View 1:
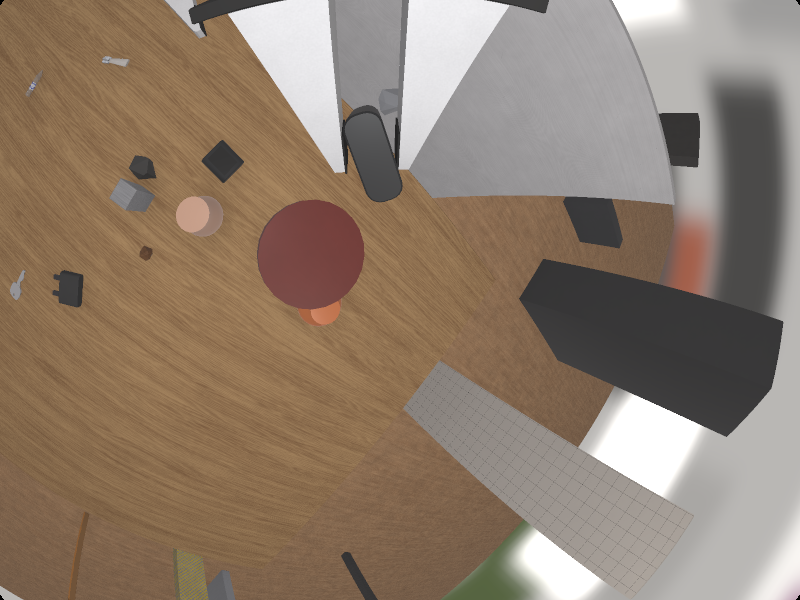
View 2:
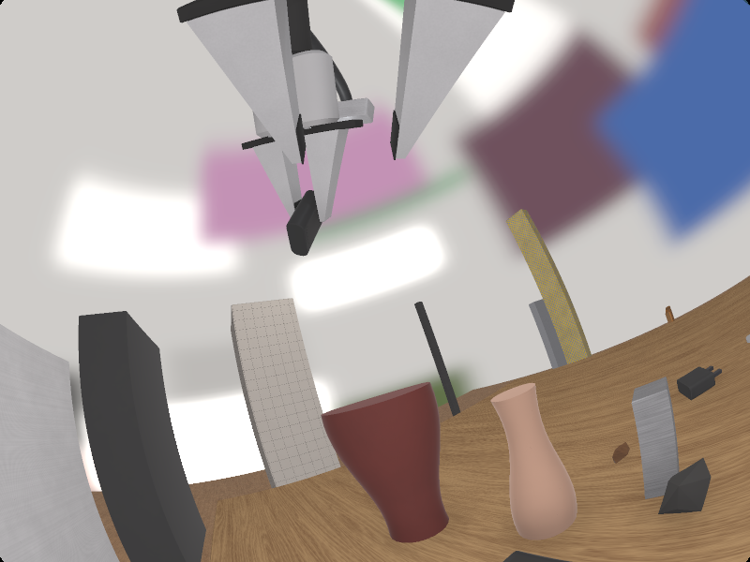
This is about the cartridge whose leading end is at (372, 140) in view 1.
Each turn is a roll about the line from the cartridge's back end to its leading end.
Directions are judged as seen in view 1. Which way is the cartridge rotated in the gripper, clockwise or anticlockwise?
Anticlockwise
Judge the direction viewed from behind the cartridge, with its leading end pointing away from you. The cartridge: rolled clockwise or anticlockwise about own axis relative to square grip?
Anticlockwise
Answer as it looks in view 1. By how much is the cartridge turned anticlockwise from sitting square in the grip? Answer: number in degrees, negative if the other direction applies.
17
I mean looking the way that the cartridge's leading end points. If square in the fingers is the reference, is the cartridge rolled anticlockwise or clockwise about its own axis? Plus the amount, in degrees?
17 deg anticlockwise
